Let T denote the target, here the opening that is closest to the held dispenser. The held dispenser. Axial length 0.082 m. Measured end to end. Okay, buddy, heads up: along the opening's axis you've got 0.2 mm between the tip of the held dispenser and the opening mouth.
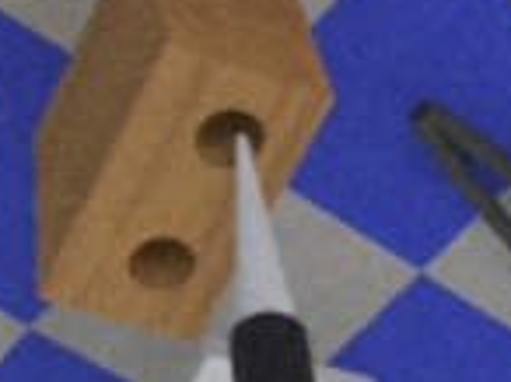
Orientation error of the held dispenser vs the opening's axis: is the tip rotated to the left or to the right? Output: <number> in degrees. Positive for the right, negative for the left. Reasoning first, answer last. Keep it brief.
Tip at (241, 139)
30 mm back along its center line: (260, 280)
If it were straight, that would be at (276, 278)
The difference has a component of 15.9 px to the left
At about 7.99 px/mm, that's 15.9 / 7.99 = 2.0 mm
Its back end leans asin(2.0 / 30) = 4° that way, so its tip points to the right
=> 4
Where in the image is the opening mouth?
(229, 139)
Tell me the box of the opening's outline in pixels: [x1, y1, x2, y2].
[194, 109, 265, 168]
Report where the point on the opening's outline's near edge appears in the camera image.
(222, 110)
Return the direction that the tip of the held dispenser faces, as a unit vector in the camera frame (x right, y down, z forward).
[0.00, -0.45, 0.89]
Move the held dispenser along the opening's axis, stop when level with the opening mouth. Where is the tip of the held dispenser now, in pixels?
(241, 138)
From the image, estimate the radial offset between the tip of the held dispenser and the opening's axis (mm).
1.7 mm
